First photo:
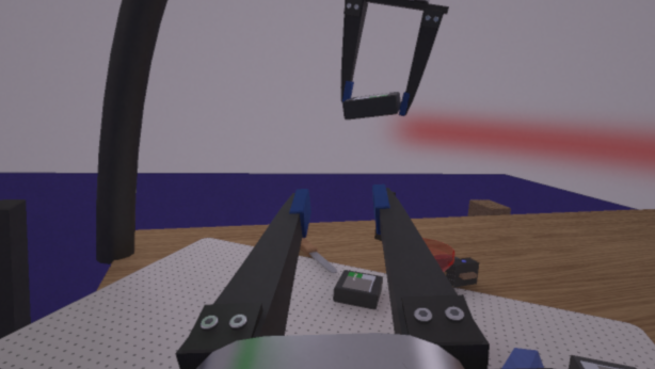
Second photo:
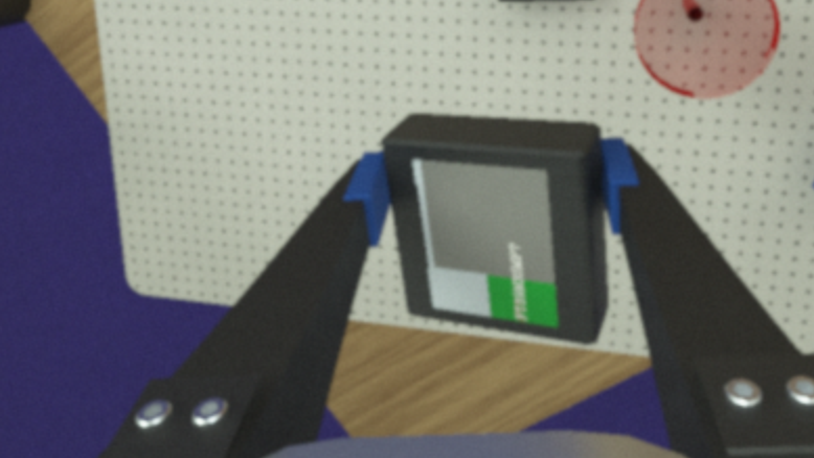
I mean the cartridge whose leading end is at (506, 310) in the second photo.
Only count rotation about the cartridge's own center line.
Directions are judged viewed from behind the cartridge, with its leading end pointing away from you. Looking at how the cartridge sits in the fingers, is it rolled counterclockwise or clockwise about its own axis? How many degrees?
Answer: clockwise, 18°
